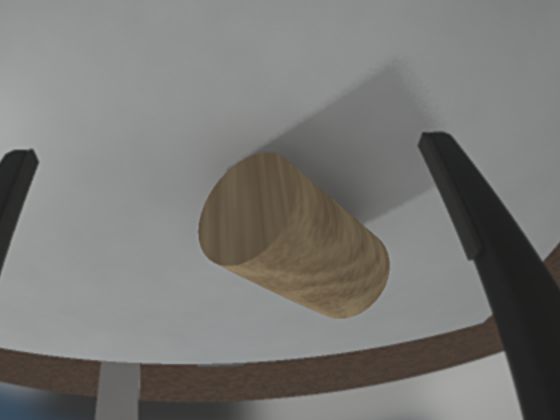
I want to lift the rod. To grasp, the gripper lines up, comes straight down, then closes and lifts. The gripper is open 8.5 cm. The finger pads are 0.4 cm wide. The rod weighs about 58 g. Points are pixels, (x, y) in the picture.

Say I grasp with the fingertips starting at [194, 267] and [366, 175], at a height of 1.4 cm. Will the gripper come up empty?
No.
